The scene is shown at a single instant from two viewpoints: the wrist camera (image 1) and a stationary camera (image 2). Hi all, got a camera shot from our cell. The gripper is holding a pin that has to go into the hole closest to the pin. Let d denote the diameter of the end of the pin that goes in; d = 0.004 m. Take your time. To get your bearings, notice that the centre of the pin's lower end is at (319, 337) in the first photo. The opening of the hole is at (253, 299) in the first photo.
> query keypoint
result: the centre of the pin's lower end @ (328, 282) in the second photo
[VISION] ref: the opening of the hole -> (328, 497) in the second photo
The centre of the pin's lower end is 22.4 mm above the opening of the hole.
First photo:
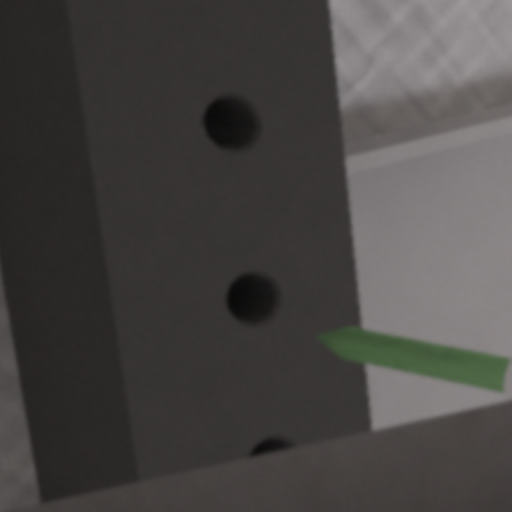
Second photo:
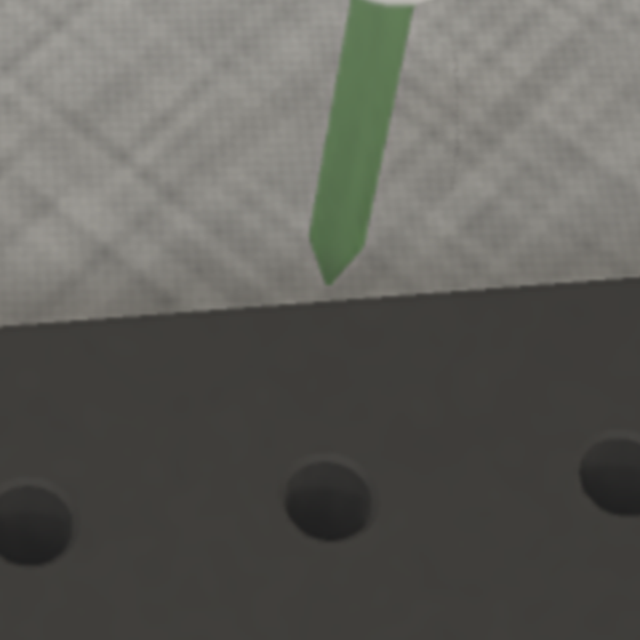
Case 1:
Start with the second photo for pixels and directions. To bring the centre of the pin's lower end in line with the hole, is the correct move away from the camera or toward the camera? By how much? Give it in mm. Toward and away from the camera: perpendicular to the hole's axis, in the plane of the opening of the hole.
4.6 mm toward
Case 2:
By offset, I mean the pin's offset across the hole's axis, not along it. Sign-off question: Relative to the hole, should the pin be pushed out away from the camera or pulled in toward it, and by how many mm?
In toward the camera, 4.6 mm
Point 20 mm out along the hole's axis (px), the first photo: (346, 316)
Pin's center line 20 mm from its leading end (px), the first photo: (426, 359)
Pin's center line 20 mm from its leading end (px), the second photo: (359, 120)
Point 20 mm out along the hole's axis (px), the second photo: (357, 364)
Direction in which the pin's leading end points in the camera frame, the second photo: [-0.01, 0.61, 0.80]
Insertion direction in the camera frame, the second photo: [-0.01, 0.61, 0.80]
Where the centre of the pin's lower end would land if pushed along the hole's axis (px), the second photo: (298, 436)
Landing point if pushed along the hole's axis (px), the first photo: (213, 315)
